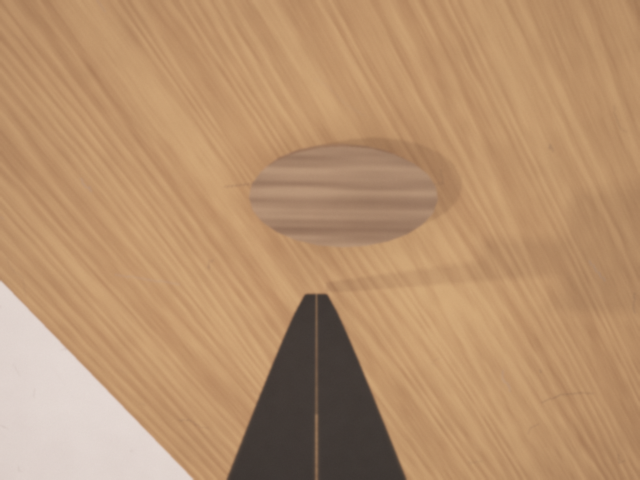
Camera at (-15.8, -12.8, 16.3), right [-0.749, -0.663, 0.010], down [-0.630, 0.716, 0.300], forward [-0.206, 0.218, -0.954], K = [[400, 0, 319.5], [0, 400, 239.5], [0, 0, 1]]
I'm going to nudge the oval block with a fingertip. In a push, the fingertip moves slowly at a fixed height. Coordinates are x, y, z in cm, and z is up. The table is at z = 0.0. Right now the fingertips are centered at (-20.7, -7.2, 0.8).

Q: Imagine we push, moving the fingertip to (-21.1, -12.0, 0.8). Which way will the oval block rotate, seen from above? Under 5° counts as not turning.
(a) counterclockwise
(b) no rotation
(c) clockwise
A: a
